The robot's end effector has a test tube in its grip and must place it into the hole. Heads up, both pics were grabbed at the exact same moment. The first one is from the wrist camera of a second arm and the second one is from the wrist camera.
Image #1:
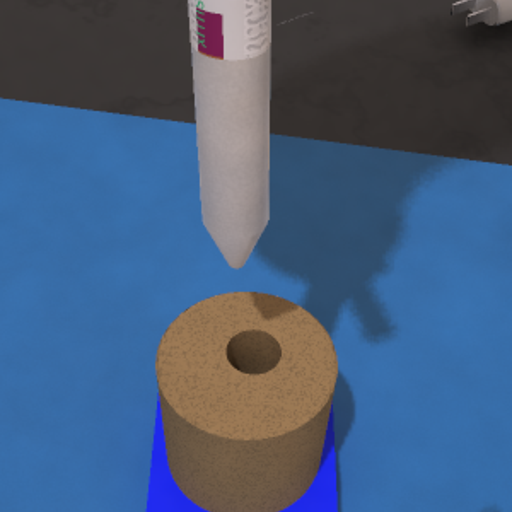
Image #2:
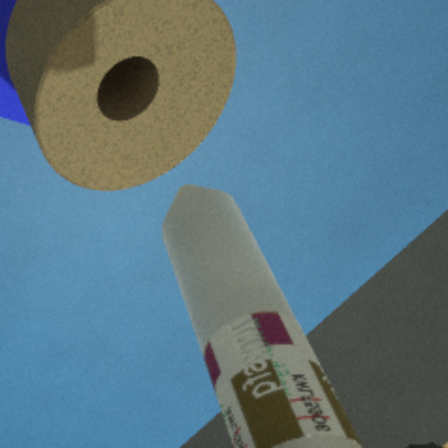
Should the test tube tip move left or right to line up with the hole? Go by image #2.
left

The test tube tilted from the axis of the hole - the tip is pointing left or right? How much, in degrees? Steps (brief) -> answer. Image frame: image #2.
Tip at (186,191)
50 mm back along its center line: (242,325)
If it were straight, that would be at (278,326)
The difference has a component of 35.2 px left
At about 5.41 px/mm, that's 35.2 / 5.41 = 6.5 mm
Its tail end leans asin(6.5 / 50) = 7° that way, so its tip points right
Answer: right, 7 deg

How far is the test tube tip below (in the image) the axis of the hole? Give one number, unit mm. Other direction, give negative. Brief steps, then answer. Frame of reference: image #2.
Tip at (186,191), hole at (127,89)
Gap along the axis ≈ 43.5 mm
Pushed straight in, it lands at (133,114)
Its miss has a component of 25.7 px toward the bottom of the picture
Scale that way ≈ 3.99 px/mm
Offset = 25.7 / 3.99 = 6.4 mm
Answer: 6.4

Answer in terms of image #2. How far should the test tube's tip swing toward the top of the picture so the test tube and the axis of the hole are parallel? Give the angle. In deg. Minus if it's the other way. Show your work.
Tip at (186,191)
50 mm back along its center line: (242,325)
If it were straight, that would be at (278,326)
The difference has a component of 1.0 px toward the top of the picture
At about 4.96 px/mm, that's 1.0 / 4.96 = 0.2 mm
Its tail end leans asin(0.2 / 50) = 0° that way
Answer: 0
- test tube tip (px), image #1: (236,263)
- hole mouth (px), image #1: (253,351)
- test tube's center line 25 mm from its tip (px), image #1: (234,177)
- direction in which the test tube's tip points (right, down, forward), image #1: [-0.05, 0.67, 0.74]
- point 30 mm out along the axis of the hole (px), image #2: (162,138)
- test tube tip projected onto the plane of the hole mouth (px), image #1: (235,364)
